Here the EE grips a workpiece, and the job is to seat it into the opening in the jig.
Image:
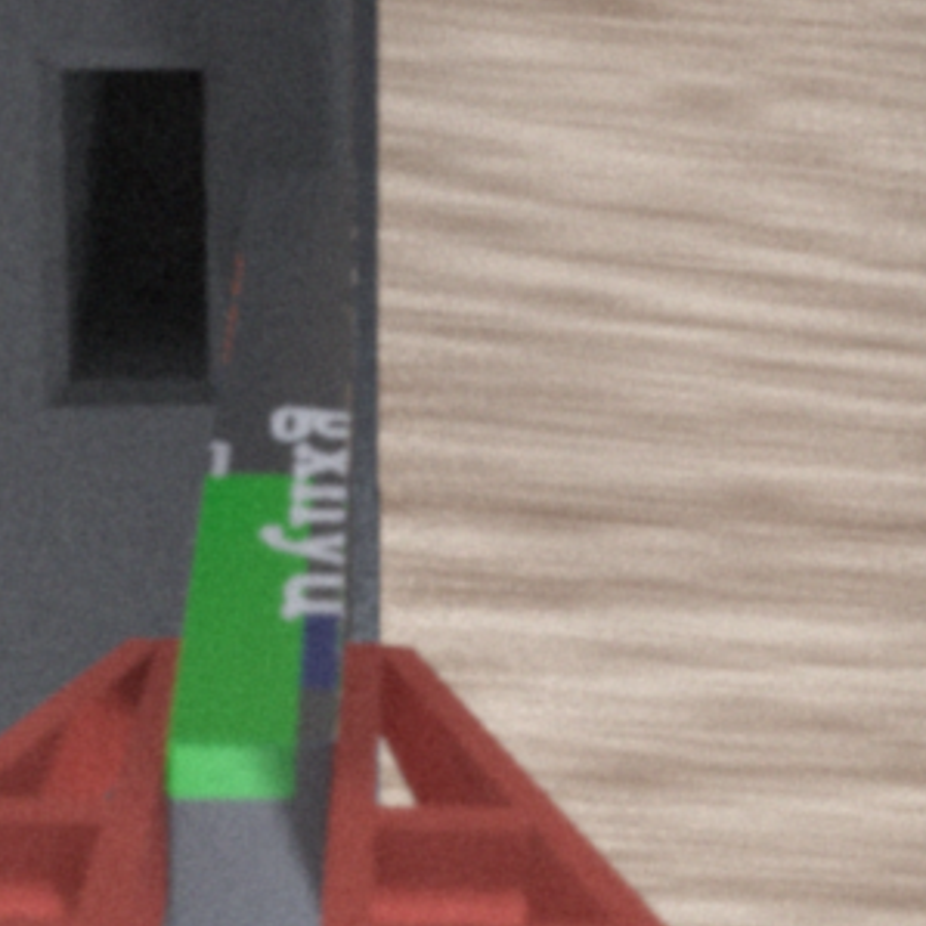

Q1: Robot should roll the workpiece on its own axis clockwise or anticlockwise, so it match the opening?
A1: anticlockwise
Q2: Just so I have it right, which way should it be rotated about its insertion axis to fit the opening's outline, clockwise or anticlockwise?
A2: Anticlockwise
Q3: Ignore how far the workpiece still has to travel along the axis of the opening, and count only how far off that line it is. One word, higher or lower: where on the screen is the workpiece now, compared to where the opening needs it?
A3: lower
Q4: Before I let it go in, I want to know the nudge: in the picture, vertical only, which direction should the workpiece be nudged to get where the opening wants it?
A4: Up
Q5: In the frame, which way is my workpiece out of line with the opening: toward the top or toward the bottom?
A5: bottom
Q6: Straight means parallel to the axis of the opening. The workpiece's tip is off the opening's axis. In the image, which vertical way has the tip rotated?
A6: Up
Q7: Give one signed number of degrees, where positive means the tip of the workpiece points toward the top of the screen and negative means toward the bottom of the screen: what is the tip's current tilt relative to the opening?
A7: 13.2
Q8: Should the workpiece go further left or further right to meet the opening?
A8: left
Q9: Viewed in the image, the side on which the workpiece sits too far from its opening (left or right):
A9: Right
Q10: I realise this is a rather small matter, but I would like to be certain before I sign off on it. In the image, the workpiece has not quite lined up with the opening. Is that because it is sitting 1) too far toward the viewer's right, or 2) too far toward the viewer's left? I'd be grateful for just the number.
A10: 1
